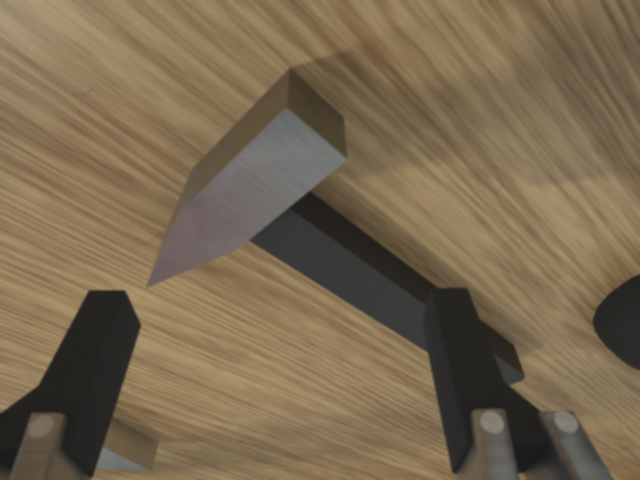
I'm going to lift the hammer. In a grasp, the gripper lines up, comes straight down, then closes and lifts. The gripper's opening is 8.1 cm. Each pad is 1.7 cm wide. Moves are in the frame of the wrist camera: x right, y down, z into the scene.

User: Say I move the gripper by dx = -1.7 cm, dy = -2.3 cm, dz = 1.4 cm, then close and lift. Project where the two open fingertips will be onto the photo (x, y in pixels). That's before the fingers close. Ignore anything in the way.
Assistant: (95, 226) and (360, 224)

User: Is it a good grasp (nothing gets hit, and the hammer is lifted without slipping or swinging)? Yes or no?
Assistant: No

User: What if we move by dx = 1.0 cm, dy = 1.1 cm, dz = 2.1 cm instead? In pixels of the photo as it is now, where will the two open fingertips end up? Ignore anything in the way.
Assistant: (189, 332) and (441, 330)

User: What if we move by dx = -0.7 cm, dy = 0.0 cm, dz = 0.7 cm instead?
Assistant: (119, 305) and (397, 303)

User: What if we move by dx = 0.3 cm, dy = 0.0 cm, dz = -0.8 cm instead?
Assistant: (134, 313) and (444, 311)

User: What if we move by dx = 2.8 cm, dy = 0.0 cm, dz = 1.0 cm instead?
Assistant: (242, 303) and (512, 302)

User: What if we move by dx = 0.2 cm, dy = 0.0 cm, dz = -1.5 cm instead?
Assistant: (118, 318) and (449, 316)
